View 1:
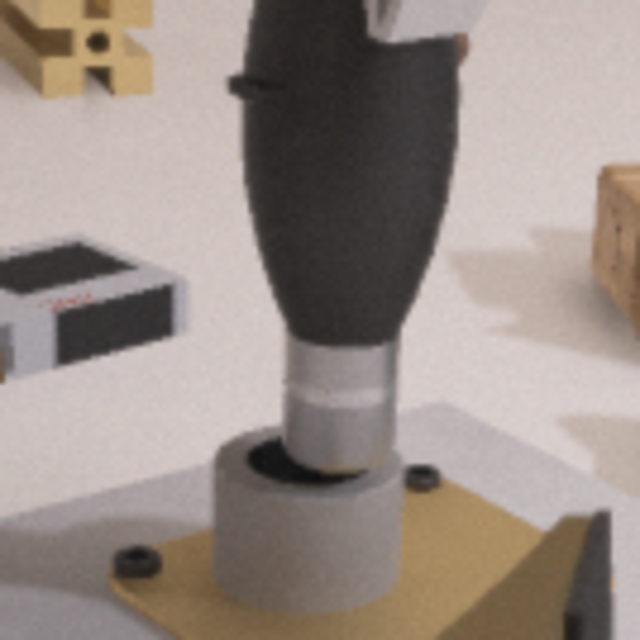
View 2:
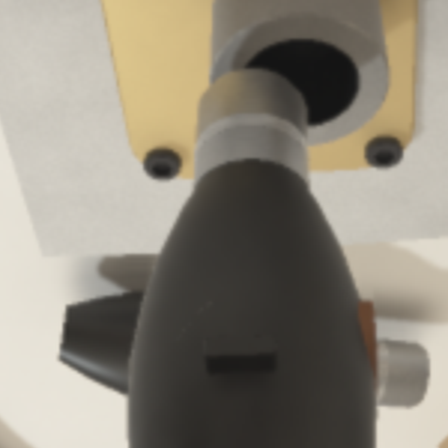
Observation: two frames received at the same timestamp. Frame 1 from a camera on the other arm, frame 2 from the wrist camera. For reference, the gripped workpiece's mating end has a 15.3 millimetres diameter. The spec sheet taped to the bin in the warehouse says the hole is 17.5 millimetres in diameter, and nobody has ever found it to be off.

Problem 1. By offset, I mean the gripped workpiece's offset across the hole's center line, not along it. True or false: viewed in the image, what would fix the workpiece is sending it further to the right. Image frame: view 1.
False

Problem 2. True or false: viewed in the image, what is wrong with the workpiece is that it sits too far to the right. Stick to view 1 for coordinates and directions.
True

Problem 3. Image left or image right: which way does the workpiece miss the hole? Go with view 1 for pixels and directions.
Image right

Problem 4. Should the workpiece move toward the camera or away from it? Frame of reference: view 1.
away

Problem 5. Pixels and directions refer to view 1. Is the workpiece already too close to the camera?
Yes
